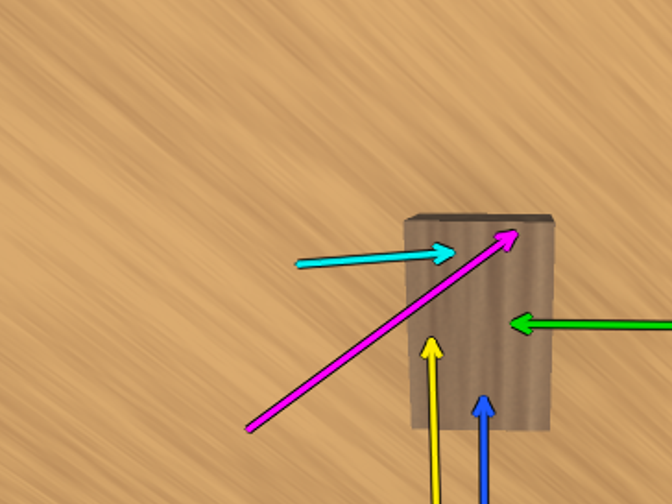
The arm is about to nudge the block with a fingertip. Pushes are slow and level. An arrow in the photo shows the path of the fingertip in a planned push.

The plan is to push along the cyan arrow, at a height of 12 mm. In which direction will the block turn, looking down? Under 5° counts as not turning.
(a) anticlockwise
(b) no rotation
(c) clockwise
c
